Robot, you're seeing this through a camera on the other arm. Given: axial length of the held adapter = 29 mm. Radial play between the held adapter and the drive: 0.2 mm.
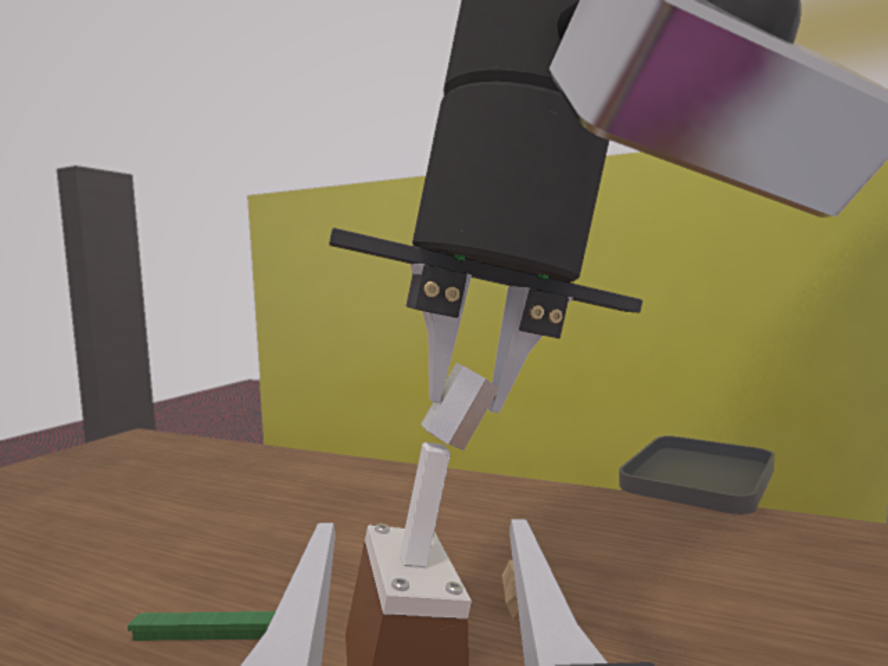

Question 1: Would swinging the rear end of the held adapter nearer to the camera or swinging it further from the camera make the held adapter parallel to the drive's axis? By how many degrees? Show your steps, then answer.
If it were straight, the held adapter would be seen about 77° from end-on
It's seen about 84° from end-on
Its rear end leans 84 - 77 = 7° further from the camera, so its leading end points nearer to the camera
=> Nearer, 7 deg

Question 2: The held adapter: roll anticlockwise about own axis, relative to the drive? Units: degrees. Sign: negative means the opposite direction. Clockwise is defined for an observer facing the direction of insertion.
-1

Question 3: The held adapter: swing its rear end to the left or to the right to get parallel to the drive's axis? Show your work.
Leading end at [442, 437]
20 mm back along its center line: [466, 394]
If it were straight, that would be at [452, 389]
The difference has a component of 15.5 px to the right
At about 2.5 px/mm, that's 15.5 / 2.5 = 6.2 mm
Its rear end leans asin(6.2 / 20) = 18° that way, so its leading end points to the left
=> Left

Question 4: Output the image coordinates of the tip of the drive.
[436, 446]

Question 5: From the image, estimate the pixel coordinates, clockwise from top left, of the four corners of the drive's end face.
[425, 442], [443, 444], [448, 450], [429, 447]

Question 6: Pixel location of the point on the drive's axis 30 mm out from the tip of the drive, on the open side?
[452, 372]

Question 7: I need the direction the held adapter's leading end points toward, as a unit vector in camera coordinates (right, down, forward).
[-0.50, 0.87, -0.05]

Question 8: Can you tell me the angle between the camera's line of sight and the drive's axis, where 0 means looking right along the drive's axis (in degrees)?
76 deg

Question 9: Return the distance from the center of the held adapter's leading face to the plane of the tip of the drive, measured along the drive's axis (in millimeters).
3.0 mm

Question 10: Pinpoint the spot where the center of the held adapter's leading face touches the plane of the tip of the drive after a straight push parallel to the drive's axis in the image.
[440, 444]
